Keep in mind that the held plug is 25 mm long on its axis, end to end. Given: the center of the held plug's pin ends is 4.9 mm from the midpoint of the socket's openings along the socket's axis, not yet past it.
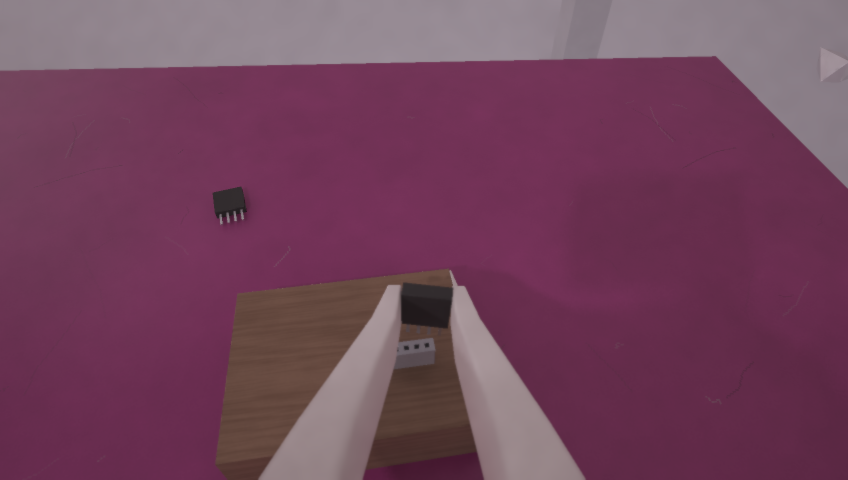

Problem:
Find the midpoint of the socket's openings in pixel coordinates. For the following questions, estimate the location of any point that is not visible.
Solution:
(411, 346)
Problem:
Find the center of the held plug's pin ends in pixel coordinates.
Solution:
(423, 332)
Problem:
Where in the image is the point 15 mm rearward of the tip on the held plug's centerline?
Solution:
(425, 308)
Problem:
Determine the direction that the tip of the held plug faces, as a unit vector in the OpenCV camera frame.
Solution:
[-0.05, 0.64, 0.77]
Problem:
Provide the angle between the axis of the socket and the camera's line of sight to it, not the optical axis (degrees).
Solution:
31.4
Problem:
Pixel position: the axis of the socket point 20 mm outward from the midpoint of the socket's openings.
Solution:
(410, 312)
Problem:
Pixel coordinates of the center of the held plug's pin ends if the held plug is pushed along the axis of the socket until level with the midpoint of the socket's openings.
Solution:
(423, 340)
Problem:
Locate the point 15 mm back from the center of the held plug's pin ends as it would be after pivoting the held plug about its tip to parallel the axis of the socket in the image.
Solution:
(423, 305)
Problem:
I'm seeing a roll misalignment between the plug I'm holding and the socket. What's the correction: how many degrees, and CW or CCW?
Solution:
14.5° CCW
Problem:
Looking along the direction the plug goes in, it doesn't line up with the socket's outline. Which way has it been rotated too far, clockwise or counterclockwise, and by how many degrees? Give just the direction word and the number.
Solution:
clockwise 14.5
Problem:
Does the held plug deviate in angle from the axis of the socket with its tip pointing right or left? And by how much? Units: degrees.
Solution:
2.3° left
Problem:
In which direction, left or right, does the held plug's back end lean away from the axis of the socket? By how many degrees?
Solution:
2.3° right
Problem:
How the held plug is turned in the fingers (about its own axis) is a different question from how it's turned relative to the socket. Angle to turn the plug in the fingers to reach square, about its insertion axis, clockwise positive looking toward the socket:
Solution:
-4.7°
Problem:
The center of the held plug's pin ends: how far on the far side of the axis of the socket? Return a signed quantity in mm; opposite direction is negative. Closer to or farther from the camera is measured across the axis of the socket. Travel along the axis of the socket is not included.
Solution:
2
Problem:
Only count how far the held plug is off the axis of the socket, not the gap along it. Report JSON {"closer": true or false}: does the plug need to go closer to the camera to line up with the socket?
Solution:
{"closer": true}
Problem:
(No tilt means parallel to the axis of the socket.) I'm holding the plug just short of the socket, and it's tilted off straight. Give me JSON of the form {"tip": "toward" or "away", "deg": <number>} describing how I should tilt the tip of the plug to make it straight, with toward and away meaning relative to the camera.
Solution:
{"tip": "toward", "deg": 4.2}
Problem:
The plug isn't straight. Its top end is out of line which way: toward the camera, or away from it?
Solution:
toward
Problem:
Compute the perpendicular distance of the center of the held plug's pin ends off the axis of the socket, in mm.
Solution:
5
